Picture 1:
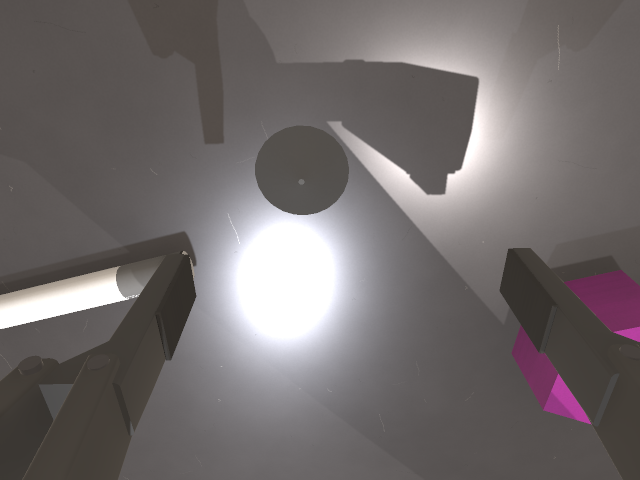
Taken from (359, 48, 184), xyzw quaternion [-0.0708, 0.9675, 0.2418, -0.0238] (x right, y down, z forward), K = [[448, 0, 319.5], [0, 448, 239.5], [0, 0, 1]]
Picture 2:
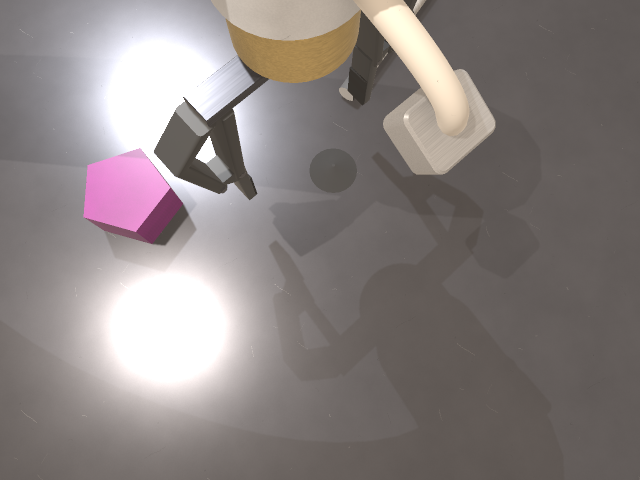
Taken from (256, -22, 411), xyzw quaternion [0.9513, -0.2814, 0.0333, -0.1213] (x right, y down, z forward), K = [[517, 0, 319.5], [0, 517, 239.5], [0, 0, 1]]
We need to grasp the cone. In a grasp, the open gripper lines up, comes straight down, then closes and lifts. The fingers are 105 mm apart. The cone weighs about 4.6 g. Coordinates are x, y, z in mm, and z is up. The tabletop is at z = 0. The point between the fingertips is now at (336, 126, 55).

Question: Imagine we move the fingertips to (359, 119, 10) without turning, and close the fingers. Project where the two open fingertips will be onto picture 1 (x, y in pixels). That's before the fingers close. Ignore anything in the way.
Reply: (164, 195) and (416, 191)

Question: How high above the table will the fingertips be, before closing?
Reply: 10 mm

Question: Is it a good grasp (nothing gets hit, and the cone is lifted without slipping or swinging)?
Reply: No.

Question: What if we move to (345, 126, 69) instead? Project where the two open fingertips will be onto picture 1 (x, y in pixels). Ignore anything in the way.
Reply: (154, 295) and (491, 289)

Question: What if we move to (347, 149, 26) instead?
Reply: (181, 279) and (433, 275)

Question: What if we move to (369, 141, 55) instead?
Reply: (95, 299) and (397, 293)
